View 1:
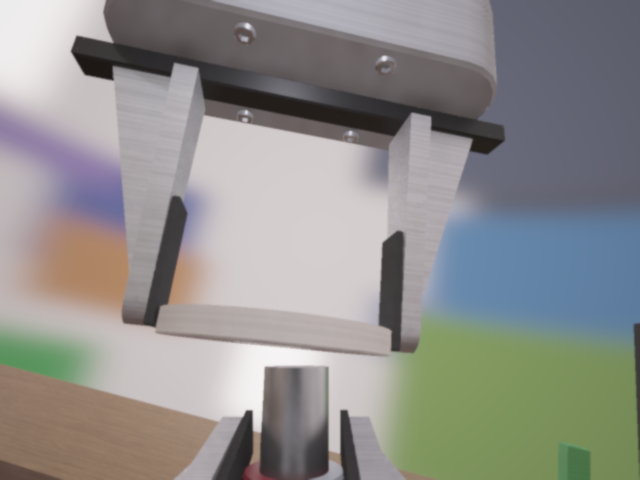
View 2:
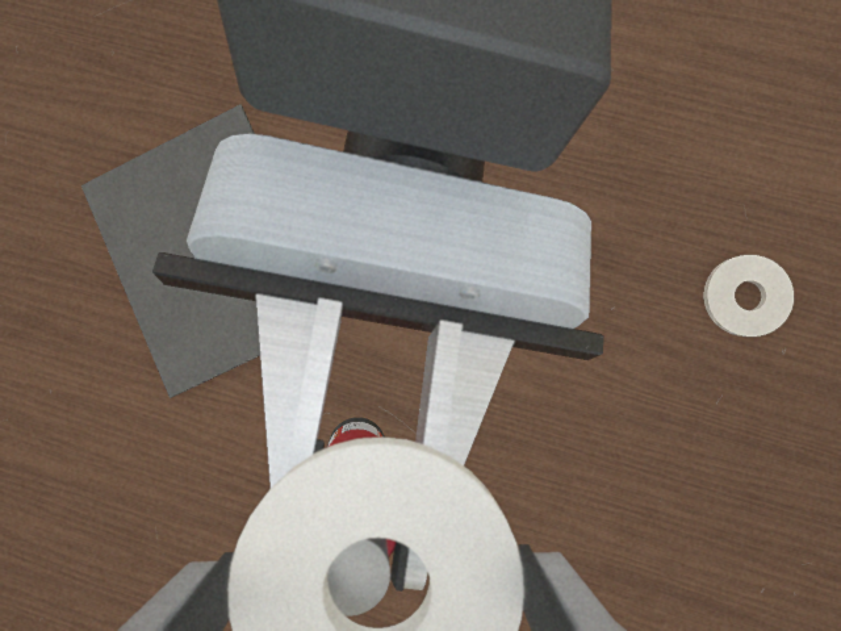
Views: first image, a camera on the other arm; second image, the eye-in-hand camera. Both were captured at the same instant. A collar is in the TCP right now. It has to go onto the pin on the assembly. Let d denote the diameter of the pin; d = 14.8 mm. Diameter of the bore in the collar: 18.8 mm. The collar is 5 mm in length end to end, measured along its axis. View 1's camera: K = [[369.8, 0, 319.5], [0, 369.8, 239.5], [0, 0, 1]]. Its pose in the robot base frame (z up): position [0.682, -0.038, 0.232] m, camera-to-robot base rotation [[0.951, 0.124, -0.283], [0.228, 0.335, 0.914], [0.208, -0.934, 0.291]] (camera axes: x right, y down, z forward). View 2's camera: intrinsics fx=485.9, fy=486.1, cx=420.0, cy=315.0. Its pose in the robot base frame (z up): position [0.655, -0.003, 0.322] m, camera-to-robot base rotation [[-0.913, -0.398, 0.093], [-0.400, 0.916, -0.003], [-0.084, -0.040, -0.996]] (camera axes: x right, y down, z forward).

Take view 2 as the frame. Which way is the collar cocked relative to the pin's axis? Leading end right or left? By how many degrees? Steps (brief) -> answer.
Leading end at (378, 576)
10 mm back along its center line: (375, 608)
If it were straight, that would be at (380, 608)
The difference has a component of 5.4 px left
At about 6.2 px/mm, that's 5.4 / 6.2 = 0.9 mm
Its tail end leans asin(0.9 / 10) = 5° that way, so its leading end points right
=> Right, 5°
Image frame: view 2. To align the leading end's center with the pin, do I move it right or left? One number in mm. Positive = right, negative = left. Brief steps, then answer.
Leading end at (378, 576), pin at (351, 576)
Gap along the axis ≈ 4.4 mm
Pushed straight on, it lands at (378, 564)
Its miss has a component of 27.3 px right
Scale that way ≈ 5.28 px/mm
Offset = 27.3 / 5.28 = 5.2 mm
=> -5.2
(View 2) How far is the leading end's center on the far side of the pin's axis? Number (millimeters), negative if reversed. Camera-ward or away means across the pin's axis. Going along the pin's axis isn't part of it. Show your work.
View 2: leading end at (378, 576), pin at (351, 576)
View 1: leading end at (275, 345), pin at (296, 366)
Let g be the gap along the axis, d the offset away from view 2's camera, and s the offset to the right in view 2
s ≈ 5.2 mm
In view 2 it looks 0.1 mm out along the axis: 0.46 g + 0.89 d - 0.05 s = 0.1
In view 1 it looks 4.3 mm out along the axis: 1.0 g + 0.04 d = 4.3
Solving: g = 4.4 mm, d = -1.9 mm
=> -1.9
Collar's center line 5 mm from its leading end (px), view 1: (278, 323)
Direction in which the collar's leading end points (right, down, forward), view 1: [-0.09, 0.95, -0.30]
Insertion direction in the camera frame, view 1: [-0.01, 0.96, -0.29]
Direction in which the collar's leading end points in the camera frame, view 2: [-0.03, 0.01, 1.00]
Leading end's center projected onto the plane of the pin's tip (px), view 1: (274, 366)
